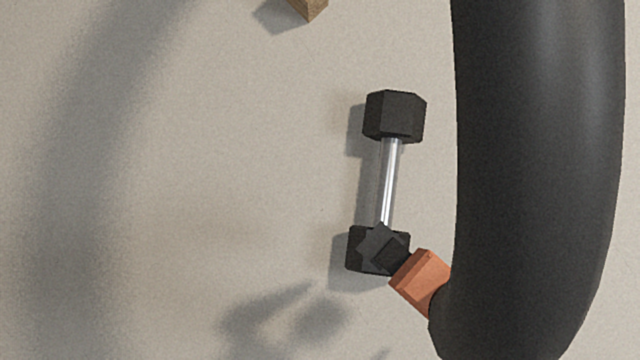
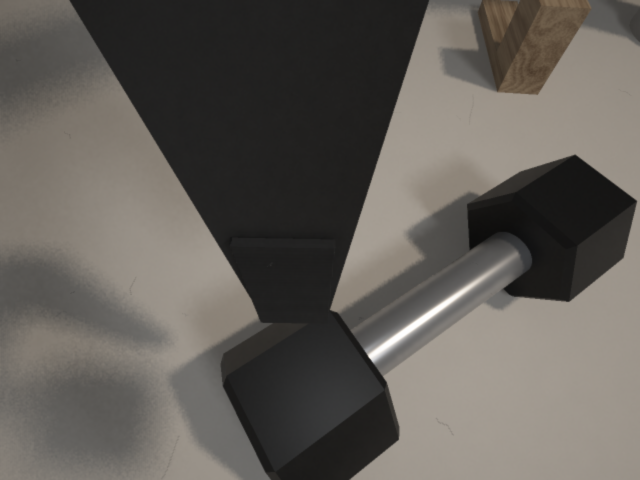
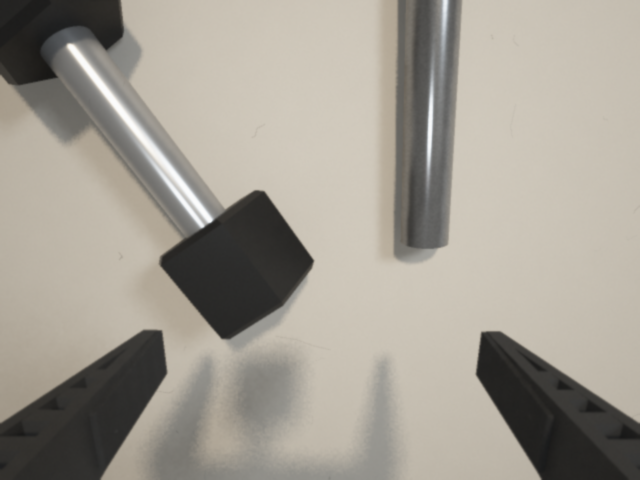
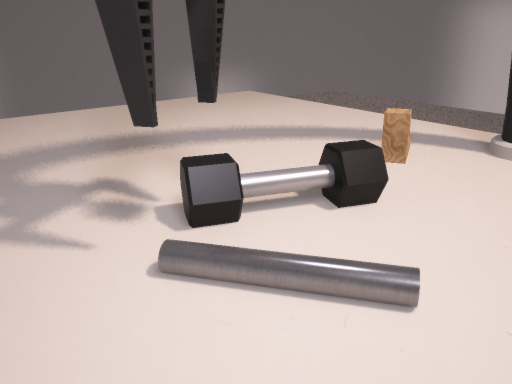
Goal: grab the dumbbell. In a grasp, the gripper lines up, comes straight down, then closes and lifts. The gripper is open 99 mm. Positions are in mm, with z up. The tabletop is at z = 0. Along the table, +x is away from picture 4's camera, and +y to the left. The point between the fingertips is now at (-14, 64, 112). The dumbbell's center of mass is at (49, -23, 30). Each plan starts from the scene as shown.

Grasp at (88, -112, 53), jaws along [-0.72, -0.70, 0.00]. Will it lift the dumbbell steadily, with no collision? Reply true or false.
false

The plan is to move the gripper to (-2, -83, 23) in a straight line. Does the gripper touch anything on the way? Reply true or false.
true

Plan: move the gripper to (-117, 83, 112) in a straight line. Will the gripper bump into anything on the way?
No

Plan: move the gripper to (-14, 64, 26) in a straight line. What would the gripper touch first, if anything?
The dumbbell

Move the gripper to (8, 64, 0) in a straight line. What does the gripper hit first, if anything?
The dumbbell
